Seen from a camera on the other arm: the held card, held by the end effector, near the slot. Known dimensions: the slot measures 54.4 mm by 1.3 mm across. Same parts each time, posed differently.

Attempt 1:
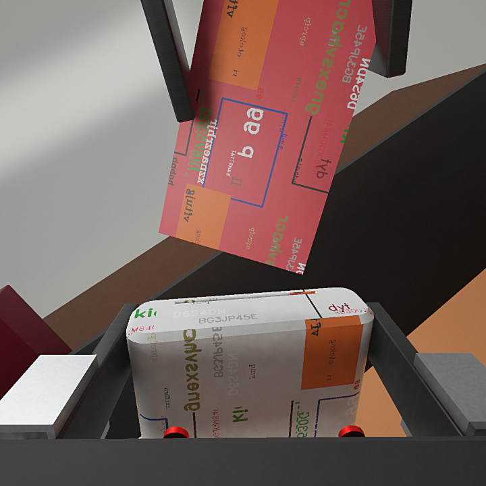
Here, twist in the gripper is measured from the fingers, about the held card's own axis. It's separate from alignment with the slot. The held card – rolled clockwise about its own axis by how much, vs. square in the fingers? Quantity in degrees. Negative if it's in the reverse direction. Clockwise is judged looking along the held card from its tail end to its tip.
8
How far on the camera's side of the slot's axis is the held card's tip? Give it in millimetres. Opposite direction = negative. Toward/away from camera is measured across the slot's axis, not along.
1.1
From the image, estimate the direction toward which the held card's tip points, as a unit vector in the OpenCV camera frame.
[-0.25, 0.94, 0.24]

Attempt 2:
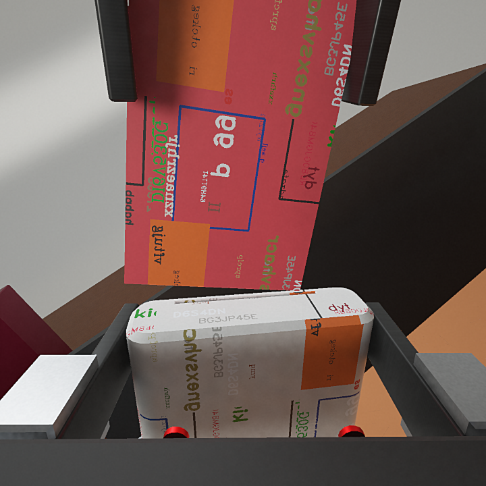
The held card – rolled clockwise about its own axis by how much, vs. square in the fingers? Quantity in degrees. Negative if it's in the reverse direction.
7
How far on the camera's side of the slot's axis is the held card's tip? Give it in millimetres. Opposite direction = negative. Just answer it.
19.8
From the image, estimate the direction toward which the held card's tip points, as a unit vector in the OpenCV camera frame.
[-0.13, 0.93, 0.33]

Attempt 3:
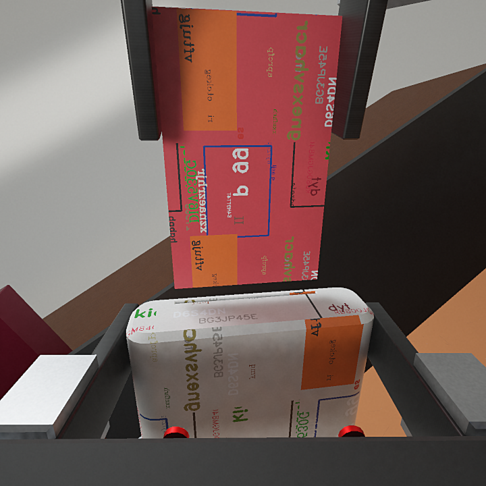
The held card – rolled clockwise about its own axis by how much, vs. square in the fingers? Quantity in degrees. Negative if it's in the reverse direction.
0
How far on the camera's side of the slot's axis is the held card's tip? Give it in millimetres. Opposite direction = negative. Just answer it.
0.0
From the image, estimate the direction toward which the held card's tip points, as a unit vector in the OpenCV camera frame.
[0.00, 0.93, 0.36]

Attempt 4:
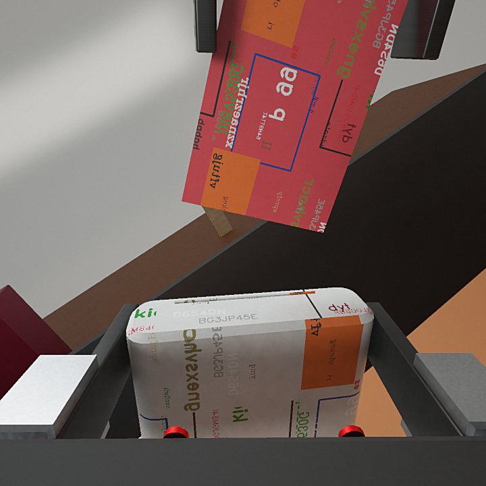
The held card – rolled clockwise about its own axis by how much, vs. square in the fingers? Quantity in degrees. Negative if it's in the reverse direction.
0
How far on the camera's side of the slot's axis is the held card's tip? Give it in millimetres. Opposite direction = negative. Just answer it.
-4.8
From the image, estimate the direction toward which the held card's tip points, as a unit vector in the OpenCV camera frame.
[-0.26, 0.91, 0.32]

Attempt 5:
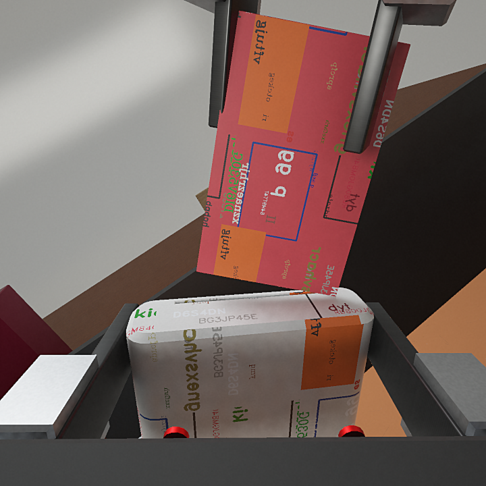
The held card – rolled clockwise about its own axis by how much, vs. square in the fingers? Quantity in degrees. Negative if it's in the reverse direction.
-22
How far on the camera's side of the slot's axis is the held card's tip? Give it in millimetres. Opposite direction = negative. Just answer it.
-1.8
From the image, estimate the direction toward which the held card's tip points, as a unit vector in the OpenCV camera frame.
[-0.18, 0.94, 0.30]

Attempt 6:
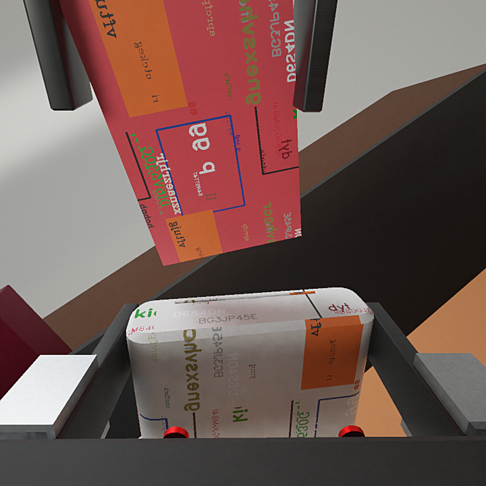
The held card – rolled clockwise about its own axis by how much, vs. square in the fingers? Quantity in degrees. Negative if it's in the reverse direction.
-2
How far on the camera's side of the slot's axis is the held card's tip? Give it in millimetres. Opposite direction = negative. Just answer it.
-7.0
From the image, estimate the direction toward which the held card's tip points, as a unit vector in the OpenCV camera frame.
[0.14, 0.77, 0.62]

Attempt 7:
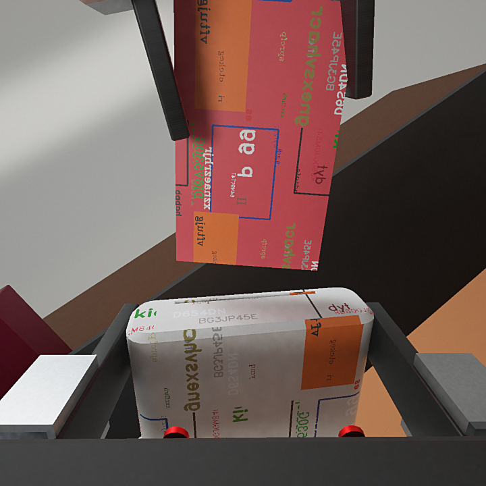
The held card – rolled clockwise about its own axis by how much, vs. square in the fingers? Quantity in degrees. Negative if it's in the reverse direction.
10
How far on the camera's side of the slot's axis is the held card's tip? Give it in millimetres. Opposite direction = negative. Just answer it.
-4.7
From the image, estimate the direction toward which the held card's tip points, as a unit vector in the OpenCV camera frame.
[-0.06, 0.93, 0.35]

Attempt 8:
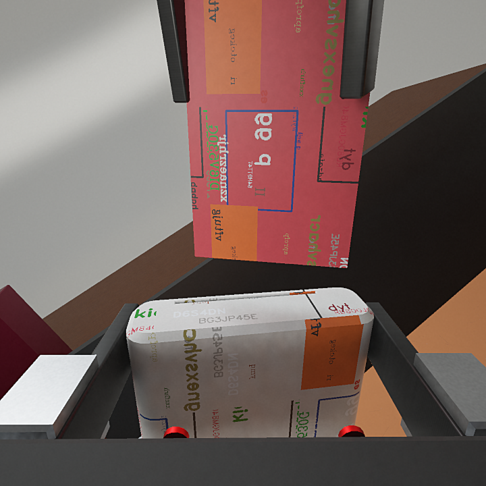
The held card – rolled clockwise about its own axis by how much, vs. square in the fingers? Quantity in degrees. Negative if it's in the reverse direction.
-17
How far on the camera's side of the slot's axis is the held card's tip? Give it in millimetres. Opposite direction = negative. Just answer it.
2.7
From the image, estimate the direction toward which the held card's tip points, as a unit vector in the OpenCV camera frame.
[0.00, 0.93, 0.36]
